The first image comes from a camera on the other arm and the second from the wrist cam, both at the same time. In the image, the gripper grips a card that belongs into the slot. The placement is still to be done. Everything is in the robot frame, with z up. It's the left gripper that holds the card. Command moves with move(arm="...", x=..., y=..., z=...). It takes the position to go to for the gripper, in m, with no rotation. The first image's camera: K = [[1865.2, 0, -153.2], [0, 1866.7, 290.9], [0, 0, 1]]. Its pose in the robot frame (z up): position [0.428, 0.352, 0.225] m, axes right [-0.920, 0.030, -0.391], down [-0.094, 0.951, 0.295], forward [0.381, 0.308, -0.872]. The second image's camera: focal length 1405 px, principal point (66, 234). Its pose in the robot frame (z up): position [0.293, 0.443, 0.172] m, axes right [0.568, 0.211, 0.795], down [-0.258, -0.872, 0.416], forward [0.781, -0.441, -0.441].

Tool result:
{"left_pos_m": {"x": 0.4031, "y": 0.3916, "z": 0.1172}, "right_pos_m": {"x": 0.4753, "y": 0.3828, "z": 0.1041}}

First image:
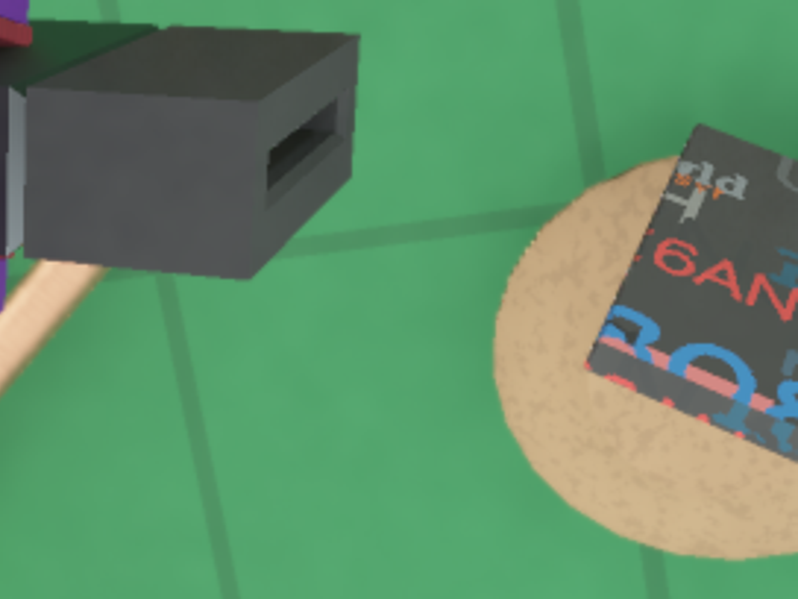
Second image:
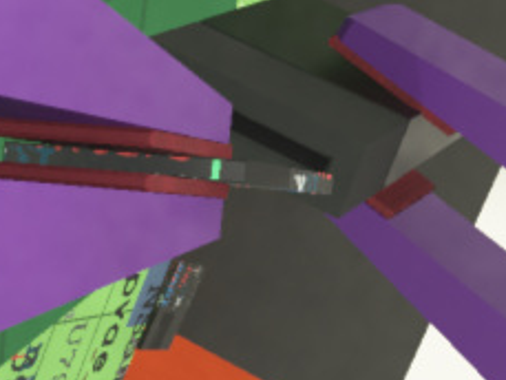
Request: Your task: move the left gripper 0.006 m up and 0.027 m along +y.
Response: move(arm="left", x=0.4031, y=0.4186, z=0.1232)
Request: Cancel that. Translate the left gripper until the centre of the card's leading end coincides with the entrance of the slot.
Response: move(arm="left", x=0.4233, y=0.3896, z=0.1084)
